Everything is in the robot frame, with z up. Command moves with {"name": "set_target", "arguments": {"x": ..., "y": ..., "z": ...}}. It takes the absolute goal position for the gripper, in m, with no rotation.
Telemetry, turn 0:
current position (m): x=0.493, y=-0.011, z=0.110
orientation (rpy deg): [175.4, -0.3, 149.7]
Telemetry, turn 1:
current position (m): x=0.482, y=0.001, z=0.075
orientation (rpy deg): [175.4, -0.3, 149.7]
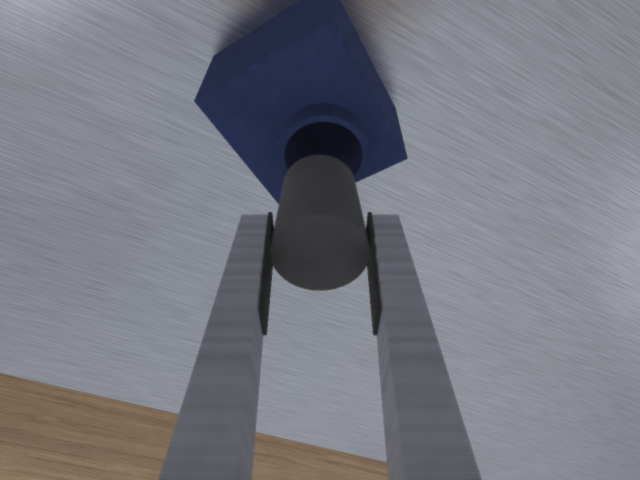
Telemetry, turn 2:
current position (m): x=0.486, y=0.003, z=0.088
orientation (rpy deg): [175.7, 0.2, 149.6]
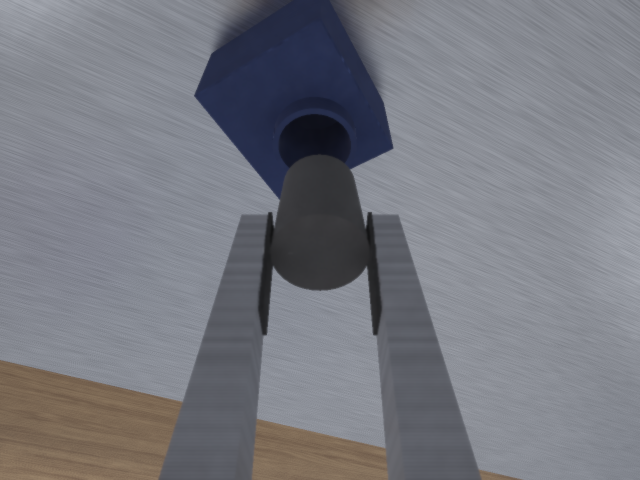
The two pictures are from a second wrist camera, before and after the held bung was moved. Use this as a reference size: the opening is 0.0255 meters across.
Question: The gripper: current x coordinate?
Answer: 0.486 m
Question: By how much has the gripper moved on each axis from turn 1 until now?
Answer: x=0.004, y=0.002, z=0.013
